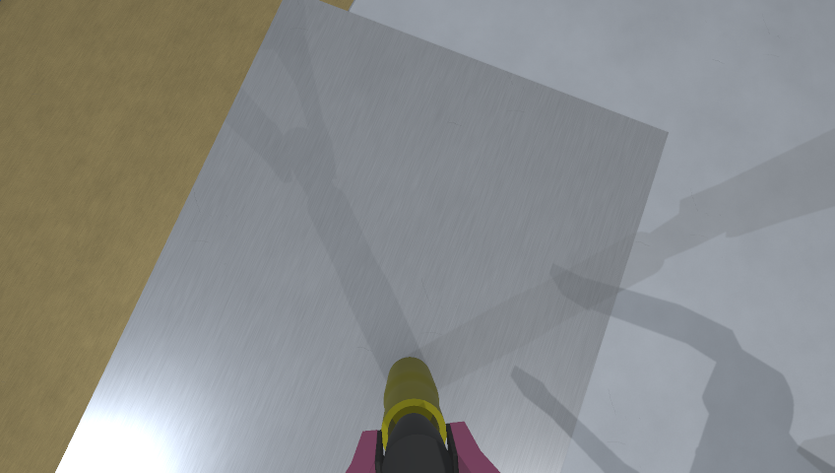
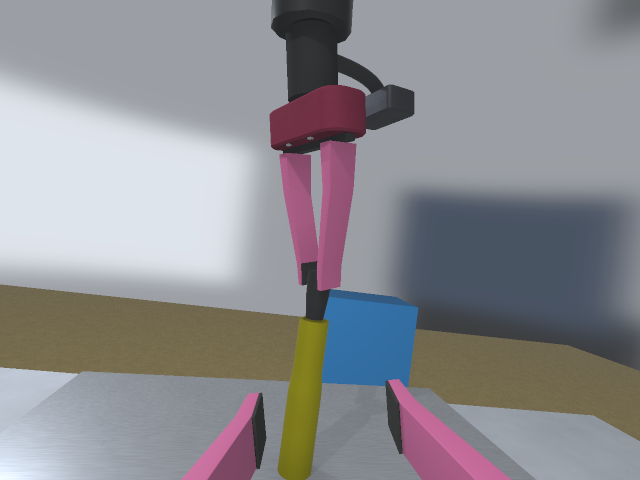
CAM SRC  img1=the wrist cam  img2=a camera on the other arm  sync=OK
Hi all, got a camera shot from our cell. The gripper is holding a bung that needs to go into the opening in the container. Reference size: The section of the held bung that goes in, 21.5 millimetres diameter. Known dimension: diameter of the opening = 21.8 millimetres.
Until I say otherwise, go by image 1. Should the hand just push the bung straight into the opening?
Yes. It's lined up and straight, so slide it straight in.
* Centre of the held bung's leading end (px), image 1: (413, 433)
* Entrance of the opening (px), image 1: (413, 432)
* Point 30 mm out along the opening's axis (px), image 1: (415, 456)
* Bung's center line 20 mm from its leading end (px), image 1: (415, 448)
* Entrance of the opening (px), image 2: (314, 319)
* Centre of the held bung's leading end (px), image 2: (314, 318)
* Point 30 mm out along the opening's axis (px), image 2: (318, 287)
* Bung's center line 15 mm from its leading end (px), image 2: (316, 302)
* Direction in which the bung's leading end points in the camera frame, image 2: [-0.13, 0.99, 0.00]
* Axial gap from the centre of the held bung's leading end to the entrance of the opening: 1 mm
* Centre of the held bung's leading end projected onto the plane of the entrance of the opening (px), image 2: (314, 319)
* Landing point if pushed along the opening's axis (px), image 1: (413, 432)
